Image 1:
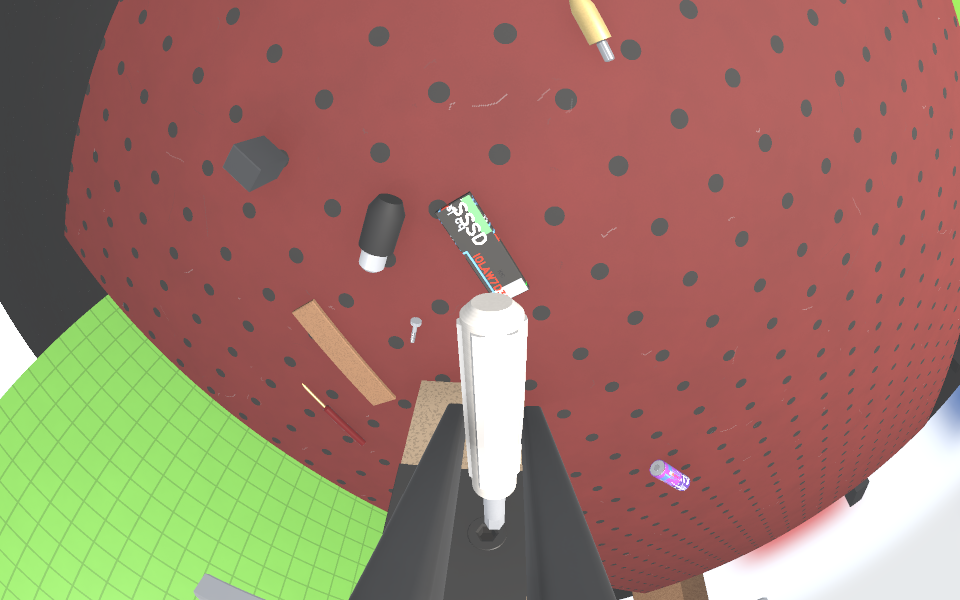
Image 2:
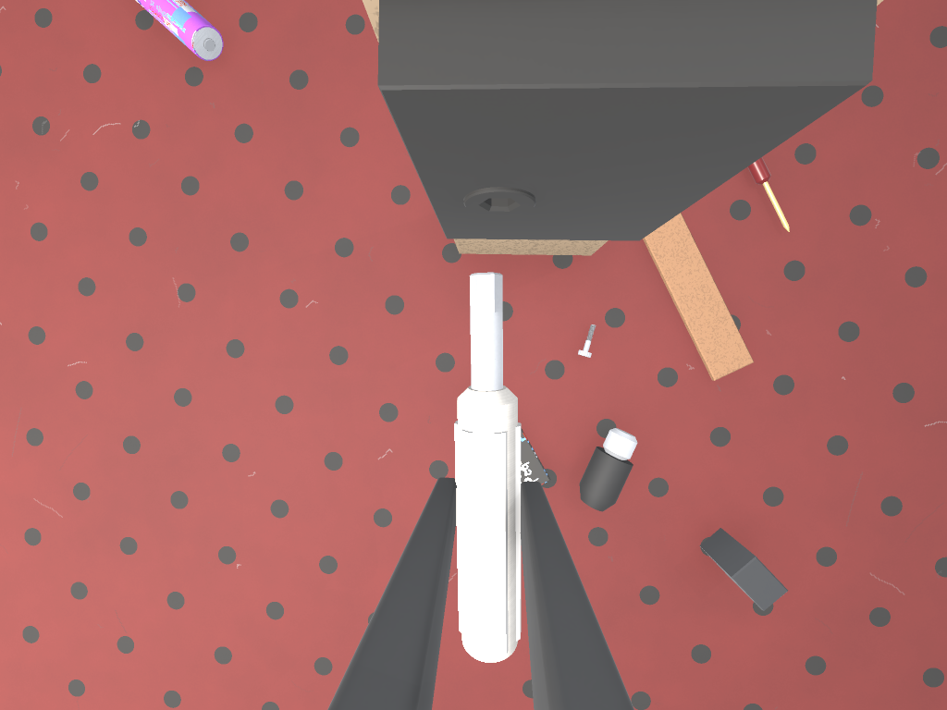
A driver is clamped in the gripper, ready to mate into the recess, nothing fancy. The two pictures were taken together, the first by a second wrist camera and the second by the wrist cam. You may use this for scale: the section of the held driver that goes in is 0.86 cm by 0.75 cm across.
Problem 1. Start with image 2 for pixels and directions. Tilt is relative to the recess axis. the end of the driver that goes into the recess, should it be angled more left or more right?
right
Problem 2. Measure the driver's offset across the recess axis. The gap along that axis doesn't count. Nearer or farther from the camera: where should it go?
farther
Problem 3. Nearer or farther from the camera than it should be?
nearer
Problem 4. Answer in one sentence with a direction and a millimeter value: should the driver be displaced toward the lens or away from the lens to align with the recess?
It should be displaced 2 mm away from the lens.
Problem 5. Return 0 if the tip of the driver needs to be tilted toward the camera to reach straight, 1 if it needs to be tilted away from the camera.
1
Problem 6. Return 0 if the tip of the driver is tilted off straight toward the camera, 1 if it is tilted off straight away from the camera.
0
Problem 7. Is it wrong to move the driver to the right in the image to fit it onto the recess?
No
